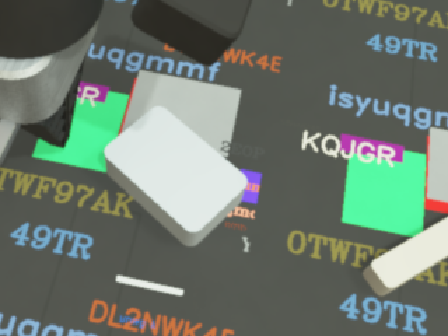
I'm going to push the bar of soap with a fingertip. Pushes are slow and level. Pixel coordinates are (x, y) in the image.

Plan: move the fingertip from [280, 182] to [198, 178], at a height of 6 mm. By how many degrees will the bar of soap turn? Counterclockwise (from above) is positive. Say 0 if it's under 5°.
-10
